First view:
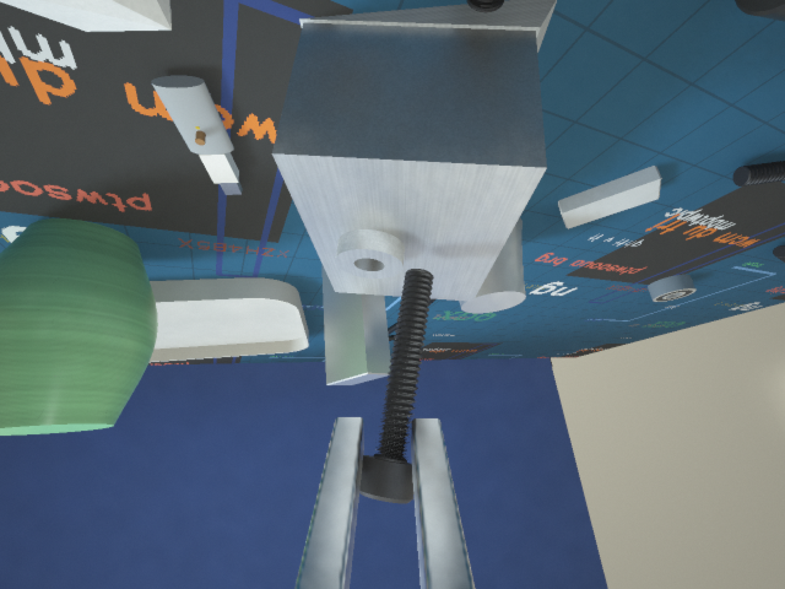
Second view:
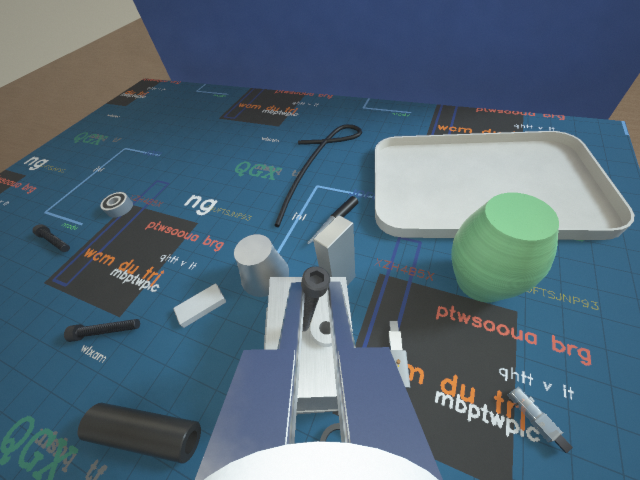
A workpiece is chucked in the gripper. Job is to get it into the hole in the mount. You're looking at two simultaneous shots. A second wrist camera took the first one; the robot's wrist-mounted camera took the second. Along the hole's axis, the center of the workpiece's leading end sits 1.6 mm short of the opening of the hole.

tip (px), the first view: [419, 274]
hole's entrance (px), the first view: [369, 265]
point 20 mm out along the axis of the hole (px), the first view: [363, 321]
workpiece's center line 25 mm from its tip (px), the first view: [408, 346]
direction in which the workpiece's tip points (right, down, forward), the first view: [0.17, -0.92, 0.36]
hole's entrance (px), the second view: [326, 327]
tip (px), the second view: [302, 325]
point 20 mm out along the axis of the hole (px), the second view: [328, 315]
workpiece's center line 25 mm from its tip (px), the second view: [307, 310]
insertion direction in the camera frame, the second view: [-0.07, 0.63, 0.77]
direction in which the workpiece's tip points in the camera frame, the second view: [-0.16, 0.61, 0.78]
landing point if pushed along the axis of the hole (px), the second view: [302, 326]
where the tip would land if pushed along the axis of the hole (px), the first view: [419, 270]

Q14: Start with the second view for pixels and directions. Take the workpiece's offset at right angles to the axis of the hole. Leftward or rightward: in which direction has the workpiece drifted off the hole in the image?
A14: Leftward

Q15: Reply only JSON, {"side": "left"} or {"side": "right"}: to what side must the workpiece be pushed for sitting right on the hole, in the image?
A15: {"side": "right"}

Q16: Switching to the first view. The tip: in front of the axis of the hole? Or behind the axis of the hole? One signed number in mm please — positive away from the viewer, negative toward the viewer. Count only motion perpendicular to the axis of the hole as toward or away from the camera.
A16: 0.7

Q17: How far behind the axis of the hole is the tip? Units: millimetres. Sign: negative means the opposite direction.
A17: 0.7

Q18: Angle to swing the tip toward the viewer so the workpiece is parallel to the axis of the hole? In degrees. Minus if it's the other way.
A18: 1
